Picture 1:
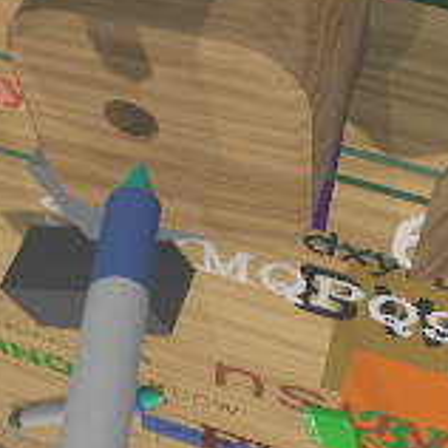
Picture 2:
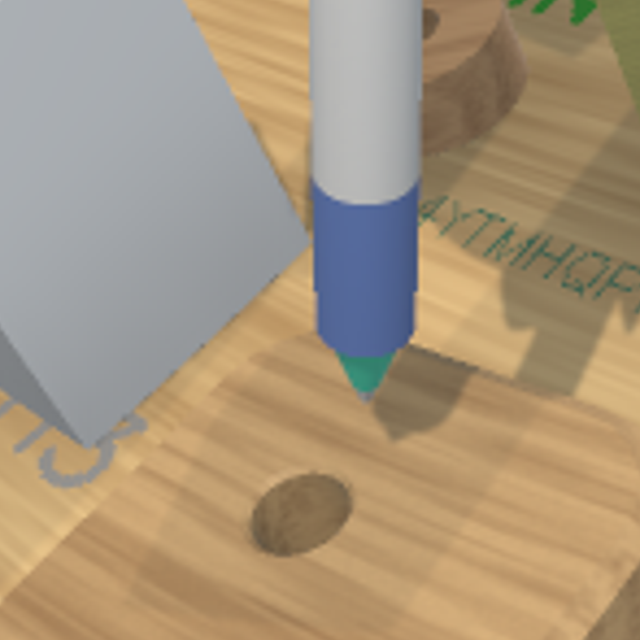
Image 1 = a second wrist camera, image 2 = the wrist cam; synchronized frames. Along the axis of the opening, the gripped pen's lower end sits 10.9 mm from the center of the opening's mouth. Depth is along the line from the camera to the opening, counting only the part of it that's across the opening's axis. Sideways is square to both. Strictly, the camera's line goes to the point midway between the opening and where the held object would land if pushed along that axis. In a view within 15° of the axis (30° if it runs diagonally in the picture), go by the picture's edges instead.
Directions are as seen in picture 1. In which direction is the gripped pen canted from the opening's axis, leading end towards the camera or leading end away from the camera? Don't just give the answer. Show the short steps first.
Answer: If it were straight, the gripped pen would be seen about 59° from end-on
It's seen about 42° from end-on
Its back end leans 59 - 42 = 17° towards the camera, so its leading end points away from the camera
=> Away
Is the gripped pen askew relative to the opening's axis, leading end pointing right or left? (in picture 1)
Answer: Left
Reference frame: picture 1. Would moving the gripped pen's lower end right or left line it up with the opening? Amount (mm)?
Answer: 4.1 mm left
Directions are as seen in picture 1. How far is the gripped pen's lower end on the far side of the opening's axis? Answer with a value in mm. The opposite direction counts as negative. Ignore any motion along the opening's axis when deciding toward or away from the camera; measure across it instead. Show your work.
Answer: Picture 1: leading end at [141, 161], opening at [128, 121]
Picture 2: leading end at [365, 400], opening at [297, 509]
Let g be the gap along the axis, d the offset away from picture 1's camera, and s the offset to the right in picture 1
s ≈ 4.1 mm
In picture 1 it looks 4.3 mm out along the axis: 0.84 g + 0.54 d - 0.01 s = 4.3
In picture 2 it looks 9.1 mm across the axis (right is positive): -1.0 d + 0.03 s = 9.1
Solving: g = 10.9 mm, d = -9.0 mm
=> -9.0
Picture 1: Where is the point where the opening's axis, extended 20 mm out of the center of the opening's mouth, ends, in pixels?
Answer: [76, 229]
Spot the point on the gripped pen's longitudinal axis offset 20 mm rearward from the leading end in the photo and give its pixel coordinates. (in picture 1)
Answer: [123, 268]
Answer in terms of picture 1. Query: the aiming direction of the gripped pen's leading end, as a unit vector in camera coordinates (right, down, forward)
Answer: [0.04, -0.64, 0.77]
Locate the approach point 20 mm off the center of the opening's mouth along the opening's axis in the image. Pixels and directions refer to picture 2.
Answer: [199, 360]
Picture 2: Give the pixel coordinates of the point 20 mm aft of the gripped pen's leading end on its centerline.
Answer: [365, 217]
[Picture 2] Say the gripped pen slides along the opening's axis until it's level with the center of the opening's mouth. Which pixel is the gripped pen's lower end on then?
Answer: [412, 479]
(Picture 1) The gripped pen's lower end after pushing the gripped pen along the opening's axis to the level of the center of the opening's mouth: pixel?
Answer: [167, 102]
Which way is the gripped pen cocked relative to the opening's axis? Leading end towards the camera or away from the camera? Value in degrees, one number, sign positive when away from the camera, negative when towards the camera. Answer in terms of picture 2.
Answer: 9
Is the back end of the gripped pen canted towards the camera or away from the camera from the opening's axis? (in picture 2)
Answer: Towards
